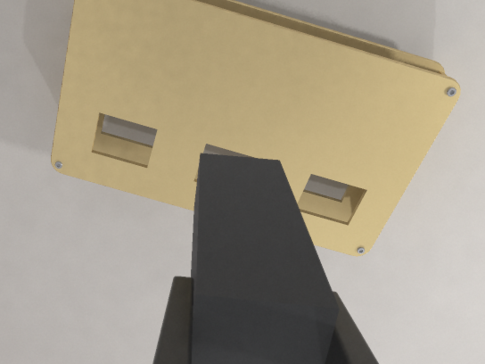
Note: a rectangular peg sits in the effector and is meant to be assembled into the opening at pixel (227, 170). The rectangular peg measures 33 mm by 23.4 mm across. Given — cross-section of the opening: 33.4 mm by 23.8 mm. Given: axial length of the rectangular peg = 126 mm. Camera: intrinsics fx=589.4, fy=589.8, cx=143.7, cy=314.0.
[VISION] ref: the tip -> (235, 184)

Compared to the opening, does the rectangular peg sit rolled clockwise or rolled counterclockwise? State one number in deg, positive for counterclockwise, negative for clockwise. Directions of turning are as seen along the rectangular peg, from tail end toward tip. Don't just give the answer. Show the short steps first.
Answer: Across its tip, its midline runs from (197, 180) to (274, 187)
Matched to the opening, that would run from (198, 173) to (272, 194)
So it's rolled about 11° counterclockwise
Answer: 11

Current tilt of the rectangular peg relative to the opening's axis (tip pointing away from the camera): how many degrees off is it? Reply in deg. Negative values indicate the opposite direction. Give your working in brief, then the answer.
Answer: If it were straight, the rectangular peg would be seen about 26° from end-on
It's seen about 18° from end-on
Its tail end leans 26 - 18 = 8° toward the camera, so its tip points away from the camera
Answer: 8

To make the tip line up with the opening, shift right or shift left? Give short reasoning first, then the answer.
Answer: Tip at (235, 184), opening at (227, 170)
Gap along the axis ≈ 83.7 mm
Pushed straight in, it lands at (236, 115)
Its miss has a component of 7.2 px right
Scale that way ≈ 1.83 px/mm
Offset = 7.2 / 1.83 = 3.9 mm
Answer: Left

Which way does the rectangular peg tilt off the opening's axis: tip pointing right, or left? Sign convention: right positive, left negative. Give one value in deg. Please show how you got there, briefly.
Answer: Tip at (235, 184)
50 mm back along its center line: (242, 227)
If it were straight, that would be at (235, 245)
The difference has a component of 6.4 px right
At about 2.85 px/mm, that's 6.4 / 2.85 = 2.2 mm
Its tail end leans asin(2.2 / 50) = 3° that way, so its tip points left
Answer: -3

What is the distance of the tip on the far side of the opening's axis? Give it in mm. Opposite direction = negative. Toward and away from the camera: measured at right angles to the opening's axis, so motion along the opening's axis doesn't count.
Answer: -31.8
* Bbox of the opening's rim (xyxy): [193, 143, 263, 197]
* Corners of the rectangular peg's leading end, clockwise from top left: (200, 152), (279, 160), (270, 213), (194, 206)
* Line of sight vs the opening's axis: 24°
